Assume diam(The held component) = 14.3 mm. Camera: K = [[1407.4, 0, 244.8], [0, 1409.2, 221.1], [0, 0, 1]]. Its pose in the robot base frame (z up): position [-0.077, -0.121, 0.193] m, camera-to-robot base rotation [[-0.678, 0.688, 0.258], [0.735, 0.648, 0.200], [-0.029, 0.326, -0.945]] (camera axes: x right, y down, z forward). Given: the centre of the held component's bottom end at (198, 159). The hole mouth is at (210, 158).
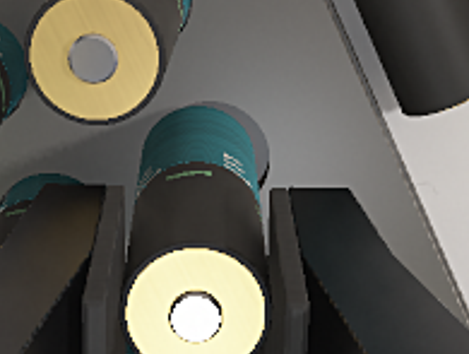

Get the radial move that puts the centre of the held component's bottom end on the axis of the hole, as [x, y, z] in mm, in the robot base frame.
[-0.7, 1.4, 0.0]

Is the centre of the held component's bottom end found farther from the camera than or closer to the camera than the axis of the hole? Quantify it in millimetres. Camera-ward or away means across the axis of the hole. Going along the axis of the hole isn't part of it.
closer, 0.2 mm

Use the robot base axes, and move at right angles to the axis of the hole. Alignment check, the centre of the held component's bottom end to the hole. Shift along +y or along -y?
+y

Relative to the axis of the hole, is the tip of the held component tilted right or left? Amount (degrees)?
left, 3°

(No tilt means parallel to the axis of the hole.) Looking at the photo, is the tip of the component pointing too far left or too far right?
It's pointing too far left.

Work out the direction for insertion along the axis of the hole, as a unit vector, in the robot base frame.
[0.00, 0.00, -1.00]

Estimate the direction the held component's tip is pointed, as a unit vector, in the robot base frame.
[0.04, -0.04, -1.00]
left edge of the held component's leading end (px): (142, 149)
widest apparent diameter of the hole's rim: 118 px
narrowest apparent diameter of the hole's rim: 113 px
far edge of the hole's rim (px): (199, 213)
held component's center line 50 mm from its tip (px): (195, 313)
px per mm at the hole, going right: 7.8
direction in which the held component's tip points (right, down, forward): [-0.03, -0.33, 0.94]
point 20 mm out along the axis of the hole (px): (201, 208)
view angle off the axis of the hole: 17°
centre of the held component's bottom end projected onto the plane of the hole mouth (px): (199, 155)
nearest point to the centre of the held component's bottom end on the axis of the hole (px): (209, 163)
